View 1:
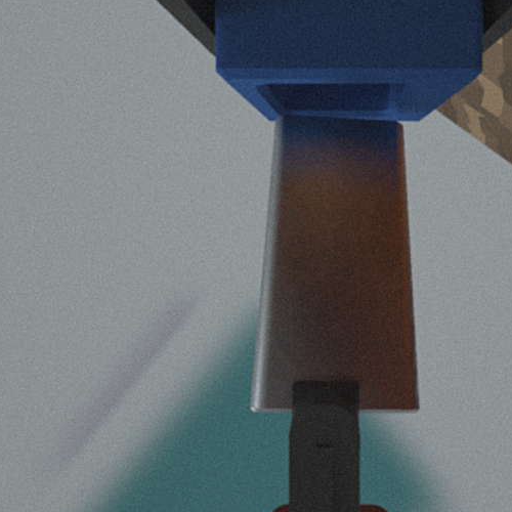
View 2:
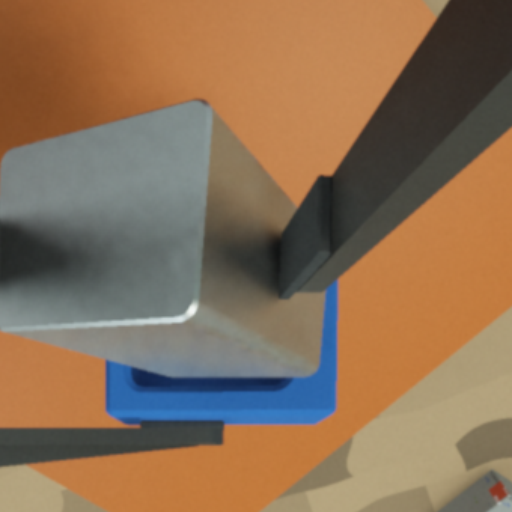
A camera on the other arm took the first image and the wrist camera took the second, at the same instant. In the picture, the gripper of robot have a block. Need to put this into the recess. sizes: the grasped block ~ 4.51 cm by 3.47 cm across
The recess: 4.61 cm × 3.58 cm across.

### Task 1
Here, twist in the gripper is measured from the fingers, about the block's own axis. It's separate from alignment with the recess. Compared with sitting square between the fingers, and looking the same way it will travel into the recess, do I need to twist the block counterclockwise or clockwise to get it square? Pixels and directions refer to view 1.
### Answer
counterclockwise
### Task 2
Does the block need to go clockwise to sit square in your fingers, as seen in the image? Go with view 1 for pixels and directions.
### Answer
No
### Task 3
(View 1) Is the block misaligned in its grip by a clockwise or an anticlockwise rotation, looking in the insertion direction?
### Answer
Clockwise
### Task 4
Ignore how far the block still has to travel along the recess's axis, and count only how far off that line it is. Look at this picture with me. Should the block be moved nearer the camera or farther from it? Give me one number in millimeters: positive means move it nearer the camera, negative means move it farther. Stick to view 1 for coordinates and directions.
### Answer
+9 mm
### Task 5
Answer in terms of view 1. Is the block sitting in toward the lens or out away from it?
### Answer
out
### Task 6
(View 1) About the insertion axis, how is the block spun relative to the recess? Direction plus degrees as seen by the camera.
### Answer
CW 4°
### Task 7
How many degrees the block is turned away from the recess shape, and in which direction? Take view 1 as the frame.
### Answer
4° clockwise
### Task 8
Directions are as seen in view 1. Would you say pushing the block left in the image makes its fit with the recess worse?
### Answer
Yes
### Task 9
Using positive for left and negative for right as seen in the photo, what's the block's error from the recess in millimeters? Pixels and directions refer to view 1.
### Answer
+1 mm
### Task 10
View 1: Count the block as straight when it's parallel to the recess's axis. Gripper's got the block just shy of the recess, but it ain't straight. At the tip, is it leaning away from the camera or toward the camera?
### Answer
Away
